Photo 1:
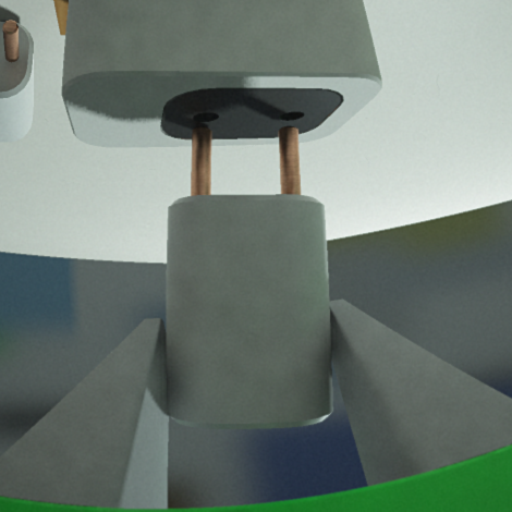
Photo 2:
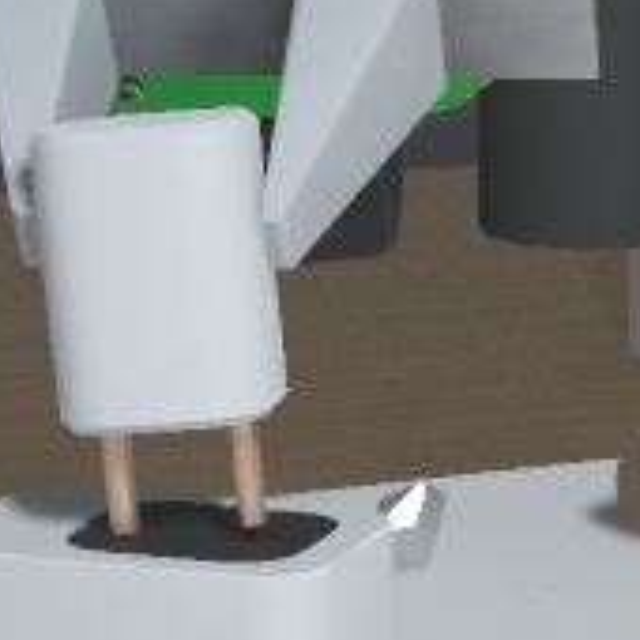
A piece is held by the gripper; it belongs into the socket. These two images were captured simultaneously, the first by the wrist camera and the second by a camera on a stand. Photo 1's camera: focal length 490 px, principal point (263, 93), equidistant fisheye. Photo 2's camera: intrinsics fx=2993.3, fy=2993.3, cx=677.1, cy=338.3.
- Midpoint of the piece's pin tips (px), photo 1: (245, 128)
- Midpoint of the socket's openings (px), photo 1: (249, 116)
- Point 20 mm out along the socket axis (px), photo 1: (260, 209)
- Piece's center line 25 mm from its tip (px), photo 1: (246, 242)
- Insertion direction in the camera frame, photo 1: [-0.11, -0.92, 0.38]
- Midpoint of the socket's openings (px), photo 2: (203, 530)
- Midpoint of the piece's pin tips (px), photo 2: (189, 530)
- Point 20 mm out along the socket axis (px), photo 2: (200, 400)
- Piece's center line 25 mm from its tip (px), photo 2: (171, 364)
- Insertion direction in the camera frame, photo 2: [-0.01, 0.98, 0.20]
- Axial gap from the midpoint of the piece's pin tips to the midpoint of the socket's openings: 1 mm
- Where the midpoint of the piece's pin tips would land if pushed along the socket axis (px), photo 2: (189, 538)
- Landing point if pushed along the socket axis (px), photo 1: (244, 123)
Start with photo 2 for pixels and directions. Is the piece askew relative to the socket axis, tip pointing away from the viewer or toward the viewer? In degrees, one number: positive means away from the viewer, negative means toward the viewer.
-3
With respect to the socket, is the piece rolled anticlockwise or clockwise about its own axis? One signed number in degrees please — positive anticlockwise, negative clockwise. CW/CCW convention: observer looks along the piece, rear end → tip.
+12
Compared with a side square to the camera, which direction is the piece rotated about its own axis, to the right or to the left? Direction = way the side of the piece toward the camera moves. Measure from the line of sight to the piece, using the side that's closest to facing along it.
Left
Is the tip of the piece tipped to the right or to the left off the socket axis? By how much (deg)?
5° right
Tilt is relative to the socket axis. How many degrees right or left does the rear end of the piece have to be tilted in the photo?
5° right.
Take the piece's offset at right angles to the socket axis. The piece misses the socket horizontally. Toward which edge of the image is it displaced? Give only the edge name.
left
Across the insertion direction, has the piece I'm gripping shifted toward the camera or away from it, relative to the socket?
It has shifted toward the camera.
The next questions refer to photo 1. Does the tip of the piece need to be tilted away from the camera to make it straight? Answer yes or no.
no
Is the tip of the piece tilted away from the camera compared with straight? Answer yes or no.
yes
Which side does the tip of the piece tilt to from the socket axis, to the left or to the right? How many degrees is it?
5° right
